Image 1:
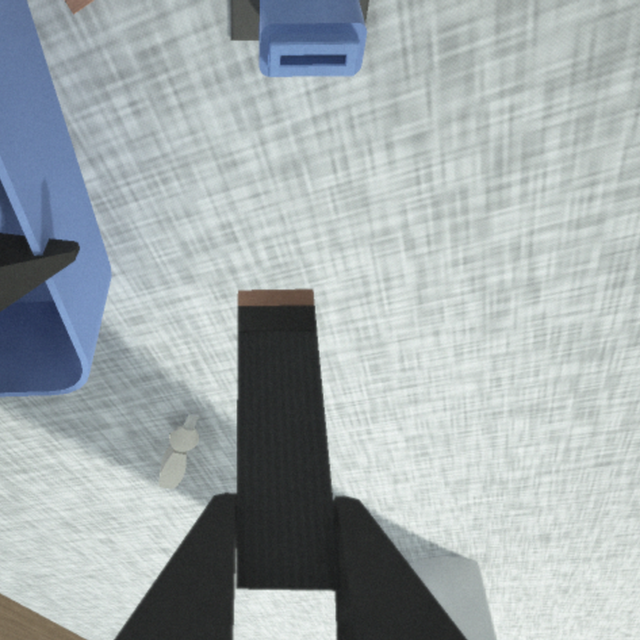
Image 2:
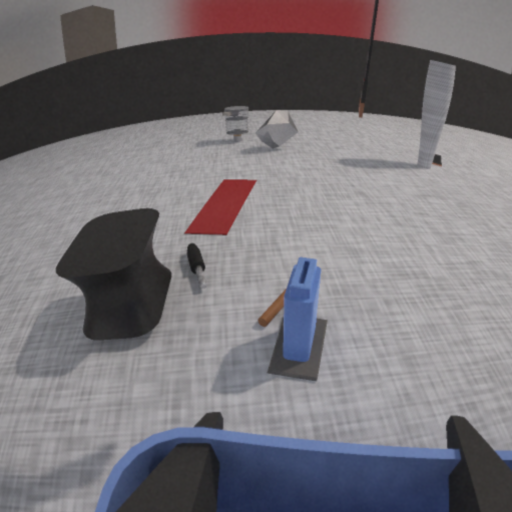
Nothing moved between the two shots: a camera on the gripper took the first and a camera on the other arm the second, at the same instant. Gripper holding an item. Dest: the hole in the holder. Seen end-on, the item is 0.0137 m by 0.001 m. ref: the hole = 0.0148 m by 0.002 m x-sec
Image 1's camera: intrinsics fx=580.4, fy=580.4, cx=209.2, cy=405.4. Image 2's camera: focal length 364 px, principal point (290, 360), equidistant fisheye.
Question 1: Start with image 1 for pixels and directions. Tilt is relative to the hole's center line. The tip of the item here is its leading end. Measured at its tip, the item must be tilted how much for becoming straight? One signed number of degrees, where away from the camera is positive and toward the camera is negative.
+3°
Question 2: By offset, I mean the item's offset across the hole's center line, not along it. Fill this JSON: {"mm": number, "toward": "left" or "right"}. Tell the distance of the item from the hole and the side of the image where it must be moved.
{"mm": 11, "toward": "right"}
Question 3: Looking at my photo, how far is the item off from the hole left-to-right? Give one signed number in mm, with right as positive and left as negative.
-11 mm
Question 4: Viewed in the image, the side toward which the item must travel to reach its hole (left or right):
Right
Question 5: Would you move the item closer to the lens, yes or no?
Yes
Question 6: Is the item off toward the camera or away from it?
away
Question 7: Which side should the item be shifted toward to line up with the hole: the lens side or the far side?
the lens side
